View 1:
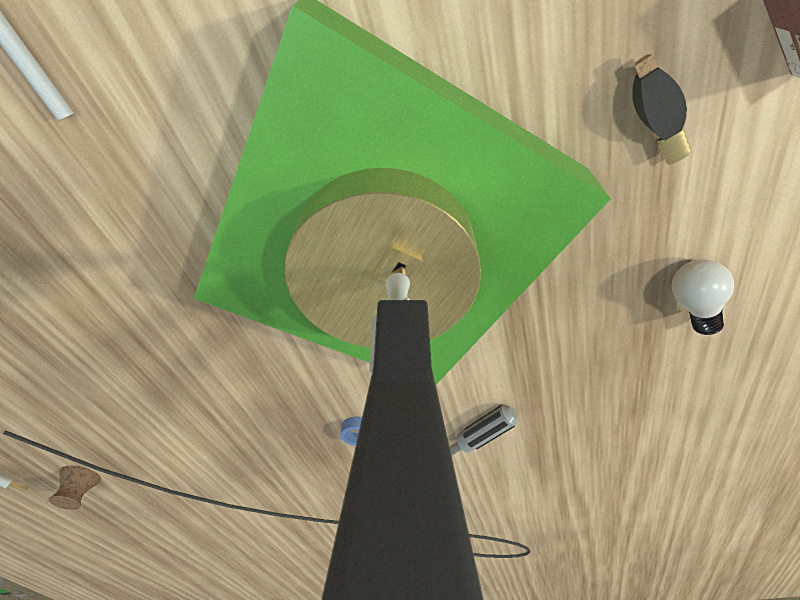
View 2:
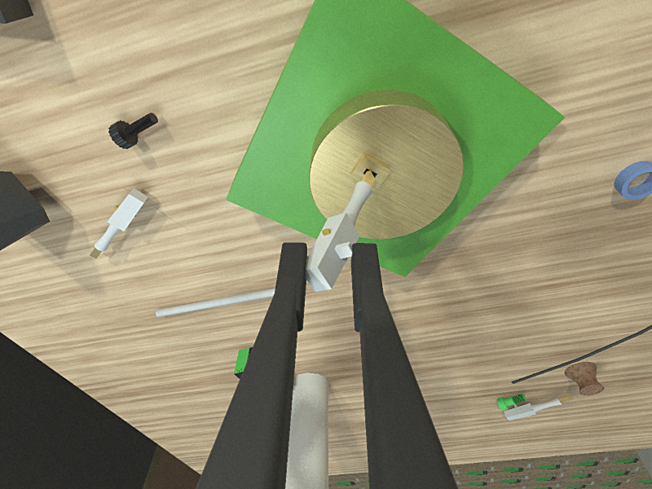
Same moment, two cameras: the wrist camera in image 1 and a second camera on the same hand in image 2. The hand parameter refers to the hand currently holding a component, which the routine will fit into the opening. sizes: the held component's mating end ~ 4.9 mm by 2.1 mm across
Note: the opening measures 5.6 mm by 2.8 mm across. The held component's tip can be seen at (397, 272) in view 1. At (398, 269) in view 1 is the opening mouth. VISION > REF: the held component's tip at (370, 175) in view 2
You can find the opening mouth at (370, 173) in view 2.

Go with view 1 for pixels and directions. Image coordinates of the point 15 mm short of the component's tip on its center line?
(397, 286)
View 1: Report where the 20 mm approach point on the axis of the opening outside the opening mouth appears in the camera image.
(397, 306)
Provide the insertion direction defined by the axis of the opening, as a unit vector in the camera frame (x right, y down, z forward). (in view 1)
[0.00, -0.64, 0.77]
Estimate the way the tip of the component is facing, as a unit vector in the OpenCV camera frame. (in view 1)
[-0.01, -0.36, 0.93]
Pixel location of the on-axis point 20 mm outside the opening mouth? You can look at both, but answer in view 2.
(373, 197)
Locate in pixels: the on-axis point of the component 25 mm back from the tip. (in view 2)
(355, 203)
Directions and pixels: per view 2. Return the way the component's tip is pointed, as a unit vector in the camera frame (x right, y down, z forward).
[0.33, -0.61, 0.72]
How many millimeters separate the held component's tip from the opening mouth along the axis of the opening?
1 mm
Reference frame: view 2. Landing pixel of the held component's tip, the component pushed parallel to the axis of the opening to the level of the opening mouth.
(370, 174)
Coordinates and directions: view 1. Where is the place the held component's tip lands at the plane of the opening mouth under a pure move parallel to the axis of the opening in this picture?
(397, 270)
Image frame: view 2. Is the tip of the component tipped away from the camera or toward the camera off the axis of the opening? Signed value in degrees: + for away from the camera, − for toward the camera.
5
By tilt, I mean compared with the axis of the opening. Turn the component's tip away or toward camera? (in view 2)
toward
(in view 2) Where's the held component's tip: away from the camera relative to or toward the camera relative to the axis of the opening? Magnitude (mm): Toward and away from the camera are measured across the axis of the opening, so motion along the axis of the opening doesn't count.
0 mm
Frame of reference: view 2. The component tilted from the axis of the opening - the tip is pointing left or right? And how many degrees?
right, 18°
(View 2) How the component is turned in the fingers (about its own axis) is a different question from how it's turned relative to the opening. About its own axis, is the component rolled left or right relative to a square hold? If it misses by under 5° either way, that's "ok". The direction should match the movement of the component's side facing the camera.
left
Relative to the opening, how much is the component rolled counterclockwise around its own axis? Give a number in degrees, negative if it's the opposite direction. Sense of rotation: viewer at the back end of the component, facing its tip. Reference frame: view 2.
-30
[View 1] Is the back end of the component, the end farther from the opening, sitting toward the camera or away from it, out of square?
Toward the camera
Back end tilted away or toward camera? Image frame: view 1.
toward
